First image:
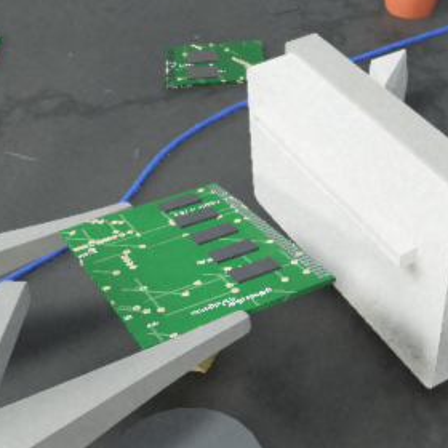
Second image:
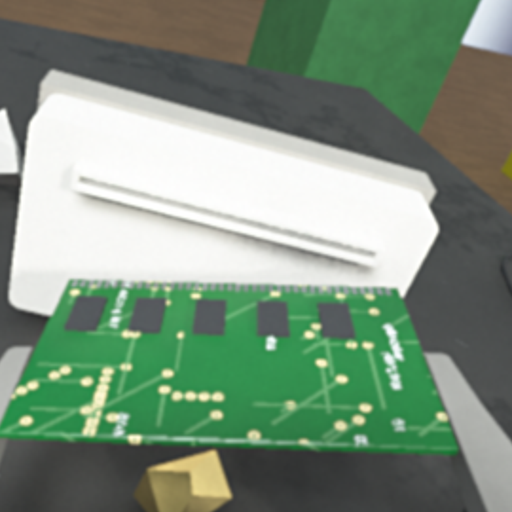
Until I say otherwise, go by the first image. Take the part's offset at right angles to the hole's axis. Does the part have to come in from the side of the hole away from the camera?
Yes

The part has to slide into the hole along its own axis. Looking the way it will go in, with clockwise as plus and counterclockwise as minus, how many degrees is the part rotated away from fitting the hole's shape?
-15°

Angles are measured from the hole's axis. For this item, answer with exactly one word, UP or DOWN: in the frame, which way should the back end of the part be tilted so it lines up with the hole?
DOWN

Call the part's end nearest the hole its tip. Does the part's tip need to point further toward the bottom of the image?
No

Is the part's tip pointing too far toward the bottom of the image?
Yes

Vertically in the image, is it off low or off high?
Low

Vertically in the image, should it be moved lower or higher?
Higher
